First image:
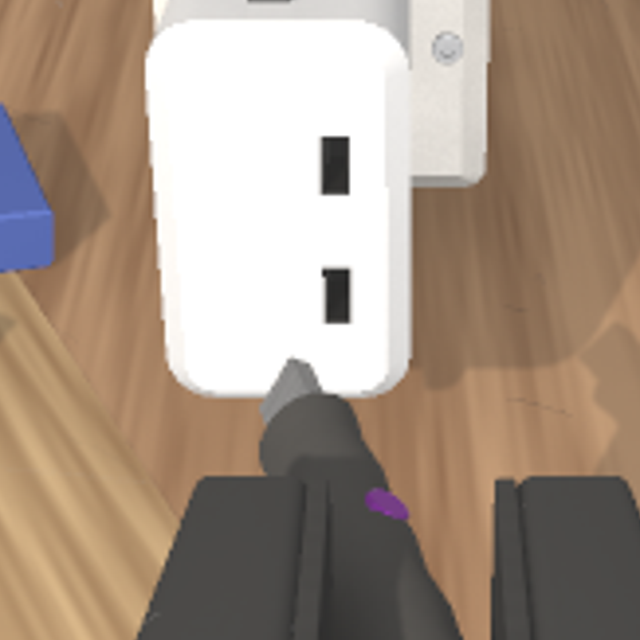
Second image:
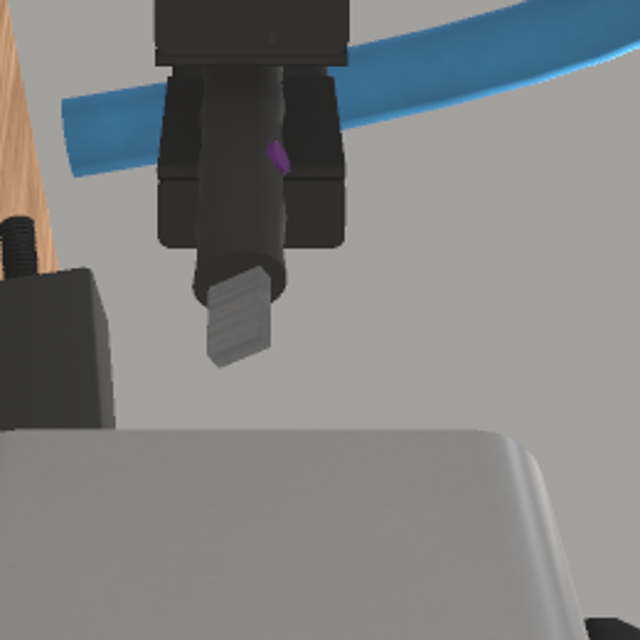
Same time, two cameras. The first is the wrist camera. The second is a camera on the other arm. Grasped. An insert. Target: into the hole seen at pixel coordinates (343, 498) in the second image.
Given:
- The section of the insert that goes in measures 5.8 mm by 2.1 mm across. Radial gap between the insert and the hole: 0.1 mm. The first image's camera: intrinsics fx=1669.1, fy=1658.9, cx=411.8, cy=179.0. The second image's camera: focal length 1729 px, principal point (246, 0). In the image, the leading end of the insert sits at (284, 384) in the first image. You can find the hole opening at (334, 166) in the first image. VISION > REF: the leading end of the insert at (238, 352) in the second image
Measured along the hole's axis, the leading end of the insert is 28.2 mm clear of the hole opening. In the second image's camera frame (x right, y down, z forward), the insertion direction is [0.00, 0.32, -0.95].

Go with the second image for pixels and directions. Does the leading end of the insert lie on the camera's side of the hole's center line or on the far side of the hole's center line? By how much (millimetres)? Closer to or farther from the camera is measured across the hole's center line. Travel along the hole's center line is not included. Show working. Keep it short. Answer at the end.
The second image: tip at (238, 352), hole at (343, 498)
The first image: tip at (284, 384), hole at (334, 166)
Let g be the gap along the axis, d the offset away from the second image's camera, and s the offset to the right in the second image
s ≈ -8.3 mm
In the second image it looks 13.8 mm out along the axis: 0.57 g - 0.82 d - 0.04 s = 13.8
In the first image it looks -2.6 mm across the axis (right is positive): -1.0 d - 0.06 s = -2.6
Solving: g = 28.1 mm, d = 3.1 mm
Answer: Far side, 3.1 mm
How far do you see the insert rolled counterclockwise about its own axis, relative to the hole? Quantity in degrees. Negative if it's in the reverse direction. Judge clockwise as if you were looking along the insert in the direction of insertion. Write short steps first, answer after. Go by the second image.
Across its tip, its midline runs from (212, 363) to (265, 340)
Matched to the hole, that would run from (207, 351) to (270, 352)
So it's rolled about 31° clockwise
Answer: -31
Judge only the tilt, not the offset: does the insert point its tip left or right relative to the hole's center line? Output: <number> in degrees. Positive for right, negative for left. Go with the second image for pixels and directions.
-1
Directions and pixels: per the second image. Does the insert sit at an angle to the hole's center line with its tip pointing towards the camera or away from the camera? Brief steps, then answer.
Tip at (238, 352)
30 mm back along its center line: (241, 142)
If it were straight, that would be at (239, 212)
The difference has a component of 74.3 px towards the camera
At about 8.45 px/mm, that's 74.3 / 8.45 = 8.8 mm
Its rear end leans asin(8.8 / 30) = 17° that way, so its tip points away from the camera
Answer: Away
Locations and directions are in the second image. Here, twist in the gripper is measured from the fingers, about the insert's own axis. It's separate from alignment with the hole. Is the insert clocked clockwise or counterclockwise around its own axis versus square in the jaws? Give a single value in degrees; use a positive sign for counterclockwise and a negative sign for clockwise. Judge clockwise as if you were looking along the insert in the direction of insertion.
-31
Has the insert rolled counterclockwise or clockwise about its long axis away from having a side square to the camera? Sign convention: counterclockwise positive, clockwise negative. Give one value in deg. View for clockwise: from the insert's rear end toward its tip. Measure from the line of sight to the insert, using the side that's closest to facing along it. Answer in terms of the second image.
-32
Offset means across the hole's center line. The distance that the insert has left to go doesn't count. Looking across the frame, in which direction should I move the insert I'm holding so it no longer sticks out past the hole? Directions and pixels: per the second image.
To the right.
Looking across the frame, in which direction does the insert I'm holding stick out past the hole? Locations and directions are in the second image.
To the left.
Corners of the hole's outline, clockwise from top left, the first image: (322, 139), (345, 139), (346, 192), (323, 192)
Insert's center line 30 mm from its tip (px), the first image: (376, 595)
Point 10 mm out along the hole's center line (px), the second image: (337, 426)
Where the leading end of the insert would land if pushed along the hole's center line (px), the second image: (237, 537)
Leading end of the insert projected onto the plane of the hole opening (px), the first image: (302, 236)
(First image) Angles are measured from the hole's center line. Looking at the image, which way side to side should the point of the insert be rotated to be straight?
Right
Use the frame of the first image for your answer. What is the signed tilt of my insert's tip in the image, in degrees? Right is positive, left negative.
-17°
